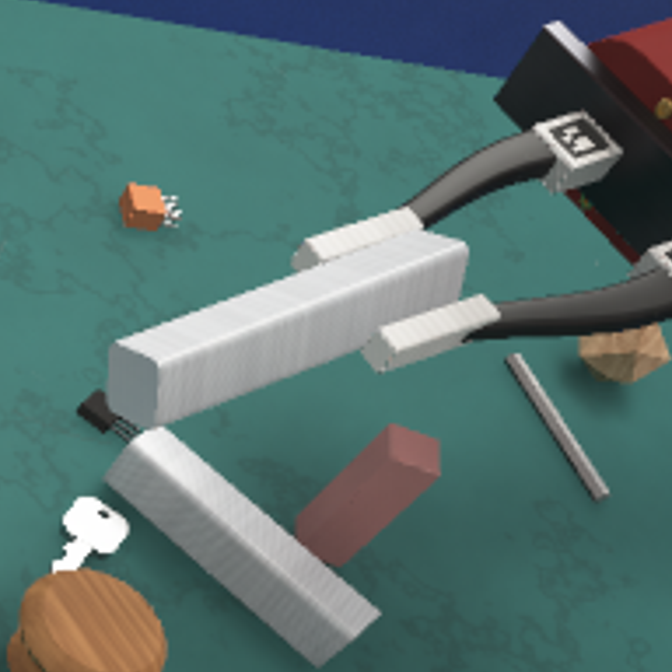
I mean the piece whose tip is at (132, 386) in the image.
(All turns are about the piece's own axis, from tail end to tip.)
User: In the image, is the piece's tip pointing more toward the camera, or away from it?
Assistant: Toward
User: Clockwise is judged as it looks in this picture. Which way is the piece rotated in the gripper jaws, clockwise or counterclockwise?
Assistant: Counterclockwise
